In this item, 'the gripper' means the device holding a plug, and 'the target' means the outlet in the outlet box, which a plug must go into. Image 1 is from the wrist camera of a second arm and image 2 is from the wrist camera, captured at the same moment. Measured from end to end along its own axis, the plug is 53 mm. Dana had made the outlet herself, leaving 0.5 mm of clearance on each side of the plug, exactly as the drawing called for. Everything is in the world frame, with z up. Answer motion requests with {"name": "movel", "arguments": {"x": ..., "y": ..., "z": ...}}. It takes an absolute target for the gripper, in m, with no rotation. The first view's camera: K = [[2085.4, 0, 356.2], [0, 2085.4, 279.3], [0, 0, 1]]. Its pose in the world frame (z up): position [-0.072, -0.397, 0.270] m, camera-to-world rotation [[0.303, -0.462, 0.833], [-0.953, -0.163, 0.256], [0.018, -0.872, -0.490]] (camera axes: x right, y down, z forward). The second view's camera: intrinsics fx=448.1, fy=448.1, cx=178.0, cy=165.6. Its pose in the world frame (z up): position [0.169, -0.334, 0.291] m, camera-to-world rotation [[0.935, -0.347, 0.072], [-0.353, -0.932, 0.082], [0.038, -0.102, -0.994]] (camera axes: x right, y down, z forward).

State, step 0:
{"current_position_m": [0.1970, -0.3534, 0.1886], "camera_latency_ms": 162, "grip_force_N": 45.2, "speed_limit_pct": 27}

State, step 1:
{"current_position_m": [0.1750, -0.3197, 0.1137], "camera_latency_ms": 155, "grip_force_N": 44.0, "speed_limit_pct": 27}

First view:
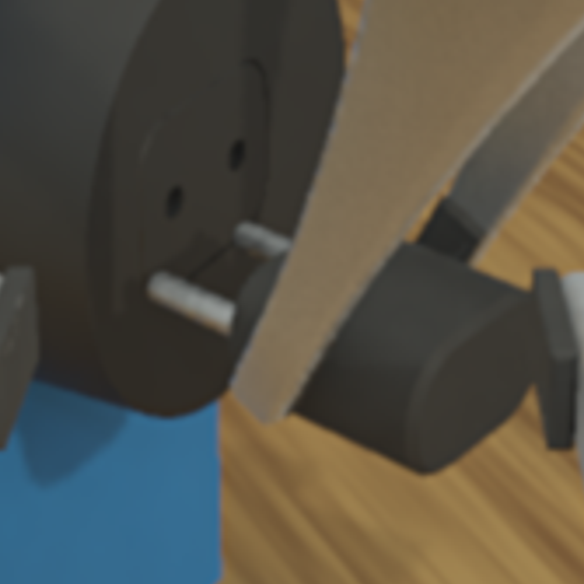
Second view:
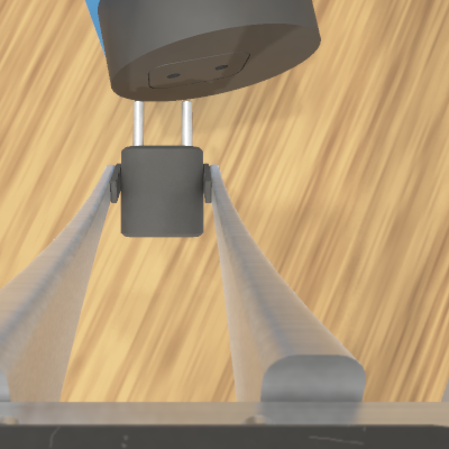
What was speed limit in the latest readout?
27%

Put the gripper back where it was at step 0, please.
{"name": "movel", "arguments": {"x": 0.1970, "y": -0.3534, "z": 0.1886}}
